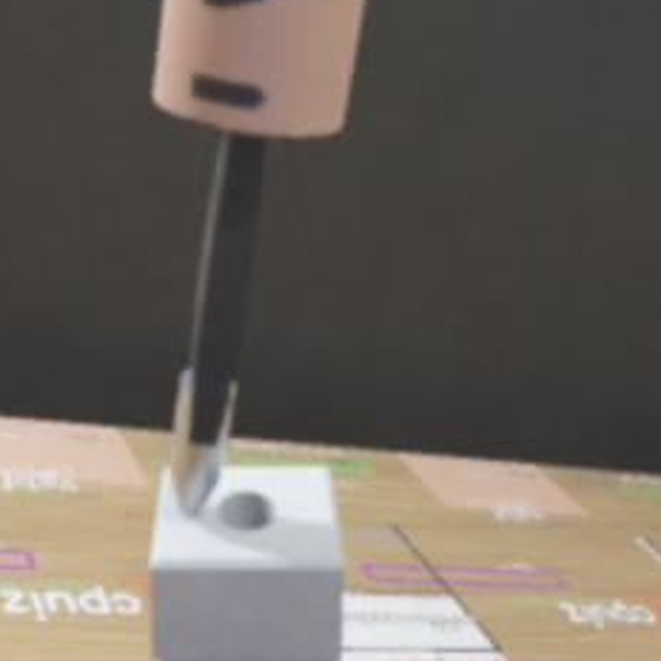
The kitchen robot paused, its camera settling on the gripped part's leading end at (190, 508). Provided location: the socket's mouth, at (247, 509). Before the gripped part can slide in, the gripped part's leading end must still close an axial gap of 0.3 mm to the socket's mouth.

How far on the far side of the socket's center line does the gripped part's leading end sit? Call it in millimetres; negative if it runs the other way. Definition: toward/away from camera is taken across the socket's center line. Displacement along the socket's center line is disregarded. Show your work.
Tip at (190, 508), socket at (247, 509)
Gap along the axis ≈ 0.3 mm
Pushed straight in, it lands at (190, 512)
Its miss has a component of 1.8 px toward the camera
Scale that way ≈ 7.25 px/mm
Offset = 1.8 / 7.25 = 0.2 mm
Final answer: -0.2
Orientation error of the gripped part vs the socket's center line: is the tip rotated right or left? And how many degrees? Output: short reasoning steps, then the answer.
Tip at (190, 508)
30 mm back along its center line: (257, 45)
If it were straight, that would be at (182, 38)
The difference has a component of 75.0 px right
At about 17.6 px/mm, that's 75.0 / 17.6 = 4.3 mm
Its back end leans asin(4.3 / 30) = 8° that way, so its tip points left
Final answer: Left, 8 degrees
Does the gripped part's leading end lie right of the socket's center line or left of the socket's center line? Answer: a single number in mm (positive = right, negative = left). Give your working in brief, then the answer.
Tip at (190, 508), socket at (247, 509)
Gap along the axis ≈ 0.3 mm
Pushed straight in, it lands at (190, 512)
Its miss has a component of 56.9 px left
Scale that way ≈ 15.31 px/mm
Offset = 56.9 / 15.31 = 3.7 mm
Final answer: -3.7
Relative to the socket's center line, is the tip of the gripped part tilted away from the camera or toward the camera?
Away
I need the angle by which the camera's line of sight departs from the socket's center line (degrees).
62 degrees
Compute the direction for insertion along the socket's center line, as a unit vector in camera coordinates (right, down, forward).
[0.00, 0.95, 0.32]
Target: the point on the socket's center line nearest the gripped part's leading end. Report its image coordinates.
(247, 505)
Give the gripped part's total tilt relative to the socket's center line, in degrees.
8 degrees
